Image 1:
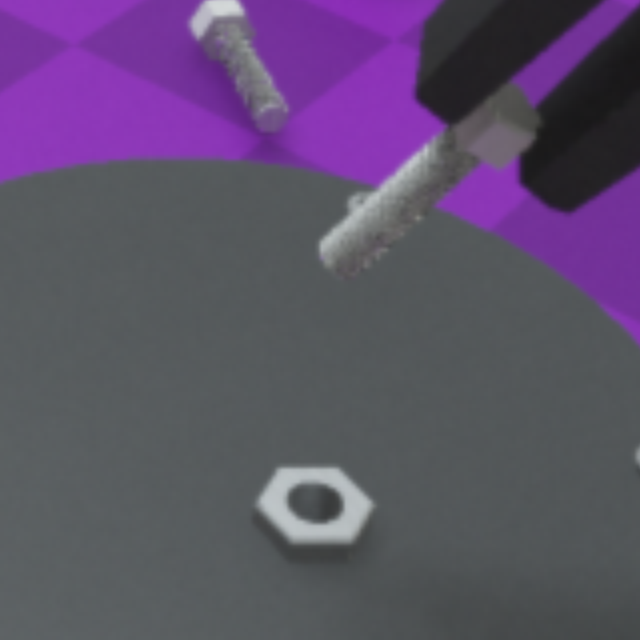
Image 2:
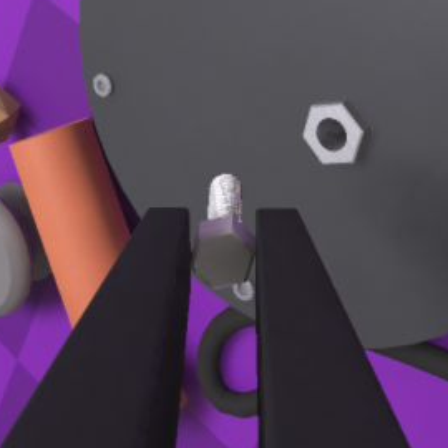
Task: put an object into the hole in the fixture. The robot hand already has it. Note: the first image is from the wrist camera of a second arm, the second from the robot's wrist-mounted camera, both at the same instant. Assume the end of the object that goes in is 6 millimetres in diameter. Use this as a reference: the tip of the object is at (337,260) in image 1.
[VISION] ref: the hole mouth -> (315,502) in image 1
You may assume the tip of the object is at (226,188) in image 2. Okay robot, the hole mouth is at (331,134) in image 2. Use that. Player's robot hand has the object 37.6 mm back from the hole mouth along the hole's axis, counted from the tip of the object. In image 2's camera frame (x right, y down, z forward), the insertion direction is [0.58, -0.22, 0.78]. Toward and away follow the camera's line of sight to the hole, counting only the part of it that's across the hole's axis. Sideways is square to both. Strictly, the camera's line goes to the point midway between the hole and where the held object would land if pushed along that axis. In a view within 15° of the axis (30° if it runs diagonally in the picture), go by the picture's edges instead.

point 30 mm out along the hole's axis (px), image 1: (340,312)
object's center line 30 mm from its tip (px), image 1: (504,107)
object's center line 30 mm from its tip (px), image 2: (222,257)
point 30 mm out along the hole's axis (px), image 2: (254,177)
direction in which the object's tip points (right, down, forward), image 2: [0.03, -0.24, 0.97]
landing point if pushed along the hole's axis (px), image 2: (326,133)
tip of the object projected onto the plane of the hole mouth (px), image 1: (304,500)

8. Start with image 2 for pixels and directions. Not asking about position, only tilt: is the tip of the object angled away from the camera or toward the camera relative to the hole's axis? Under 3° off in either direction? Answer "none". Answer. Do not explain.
away

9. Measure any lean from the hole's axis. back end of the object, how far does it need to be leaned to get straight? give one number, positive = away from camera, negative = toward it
+29.6°

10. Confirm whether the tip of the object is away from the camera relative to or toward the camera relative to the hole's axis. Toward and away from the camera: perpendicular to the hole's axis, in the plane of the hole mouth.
away

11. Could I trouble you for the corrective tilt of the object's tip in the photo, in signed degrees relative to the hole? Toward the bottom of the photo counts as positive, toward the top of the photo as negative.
+17.8°

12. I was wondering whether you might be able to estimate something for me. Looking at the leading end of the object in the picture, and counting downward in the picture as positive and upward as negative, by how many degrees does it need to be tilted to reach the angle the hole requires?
+17.8°
